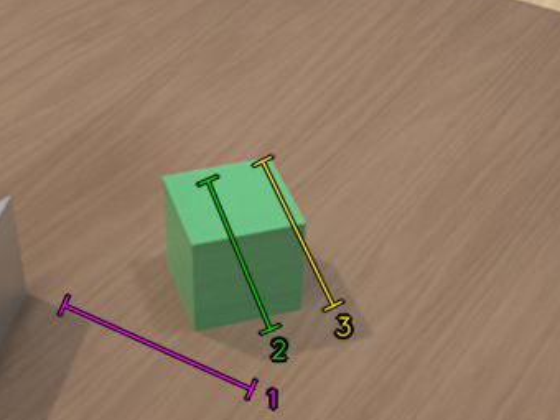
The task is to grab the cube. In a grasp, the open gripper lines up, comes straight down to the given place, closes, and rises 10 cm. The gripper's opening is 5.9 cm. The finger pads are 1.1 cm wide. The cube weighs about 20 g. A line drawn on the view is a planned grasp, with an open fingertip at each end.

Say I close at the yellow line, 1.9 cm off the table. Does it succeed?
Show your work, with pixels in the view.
Open fingertips: [262, 161] and [333, 305]
Way in: clear.
The fingers overlap it by 0.9 cm from their tips.
Width at the pads: 2.7 cm
Once gripped, the pads press on it head-on.
Weight: about 20 g
Center of mass: [232, 243], 1.3 cm horizontally from the middle of where it's gripped
The pads can hold that.
Answer: Yes.
